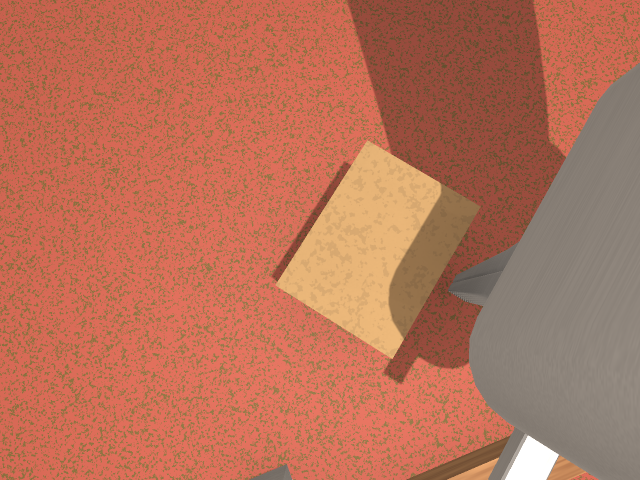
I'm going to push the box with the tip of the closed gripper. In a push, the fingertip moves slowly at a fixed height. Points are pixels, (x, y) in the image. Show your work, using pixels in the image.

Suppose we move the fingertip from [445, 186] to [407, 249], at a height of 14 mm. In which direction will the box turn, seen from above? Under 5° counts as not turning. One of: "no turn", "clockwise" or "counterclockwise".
Center of mass: [369, 256]
Looking along the push, its line passes 16 mm left of the center of mass.
Pushing on the left turns it clockwise.
Answer: clockwise
